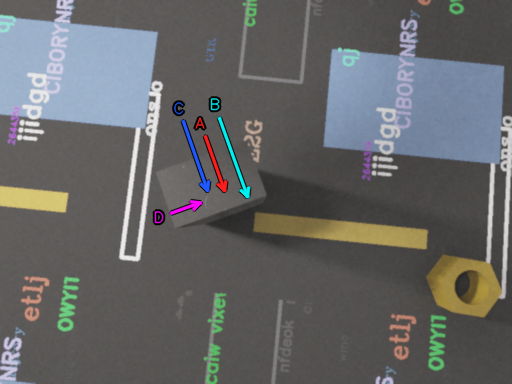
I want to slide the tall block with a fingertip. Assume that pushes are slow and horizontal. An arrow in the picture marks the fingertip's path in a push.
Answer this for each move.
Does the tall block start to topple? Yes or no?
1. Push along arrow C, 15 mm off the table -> No
